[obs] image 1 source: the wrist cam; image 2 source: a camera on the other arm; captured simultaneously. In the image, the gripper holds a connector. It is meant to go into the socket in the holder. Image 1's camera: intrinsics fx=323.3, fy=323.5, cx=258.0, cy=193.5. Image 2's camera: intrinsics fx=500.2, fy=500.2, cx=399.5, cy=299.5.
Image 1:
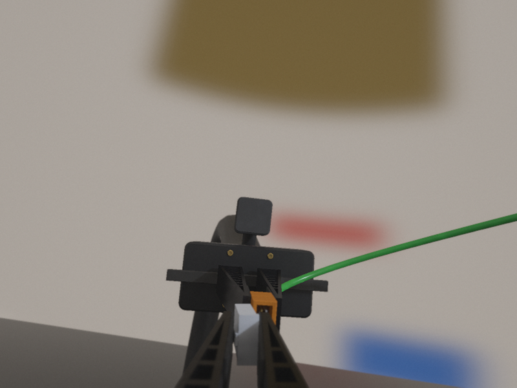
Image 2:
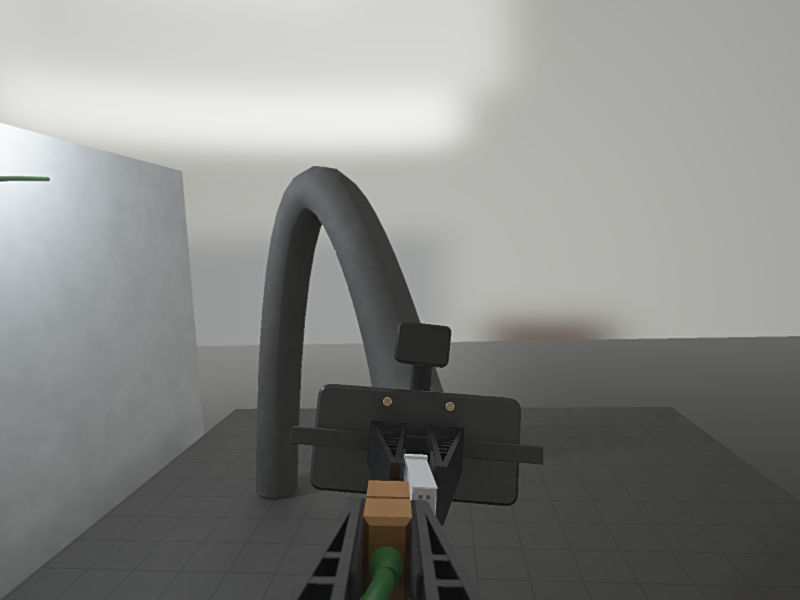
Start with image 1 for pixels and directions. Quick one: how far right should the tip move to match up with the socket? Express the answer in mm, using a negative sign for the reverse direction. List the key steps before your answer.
Tip at (241, 322), socket at (263, 323)
Gap along the axis ≈ 0.5 mm
Pushed straight in, it lands at (241, 321)
Its miss has a component of 21.7 px left
Scale that way ≈ 2.35 px/mm
Offset = 21.7 / 2.35 = 9.2 mm
So: 9.2

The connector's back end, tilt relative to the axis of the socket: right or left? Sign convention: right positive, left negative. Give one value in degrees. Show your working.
Tip at (241, 322)
20 mm back along its center line: (246, 335)
If it were straight, that would be at (243, 336)
The difference has a component of 3.4 px right
At about 2.77 px/mm, that's 3.4 / 2.77 = 1.2 mm
Its back end leans asin(1.2 / 20) = 3° that way, so its tip points left
So: 3

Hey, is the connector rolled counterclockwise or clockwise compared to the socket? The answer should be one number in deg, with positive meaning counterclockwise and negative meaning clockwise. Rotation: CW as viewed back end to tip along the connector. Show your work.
Across its tip, its midline runs from (234, 322) to (249, 322)
Matched to the socket, that would run from (234, 321) to (249, 322)
So it's rolled about 2° counterclockwise
So: 2

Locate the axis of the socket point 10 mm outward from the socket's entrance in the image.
(265, 330)

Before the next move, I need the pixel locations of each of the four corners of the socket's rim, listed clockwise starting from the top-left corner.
(256, 304), (272, 305), (270, 343), (253, 342)

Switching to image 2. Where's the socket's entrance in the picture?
(387, 516)

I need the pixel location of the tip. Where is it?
(423, 516)

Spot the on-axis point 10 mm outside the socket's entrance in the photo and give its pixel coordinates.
(388, 502)

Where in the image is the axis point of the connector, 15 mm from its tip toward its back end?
(417, 493)

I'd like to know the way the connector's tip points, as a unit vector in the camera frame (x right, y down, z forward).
[0.07, 0.01, -1.00]

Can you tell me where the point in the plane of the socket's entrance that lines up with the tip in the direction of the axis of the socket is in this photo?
(423, 516)
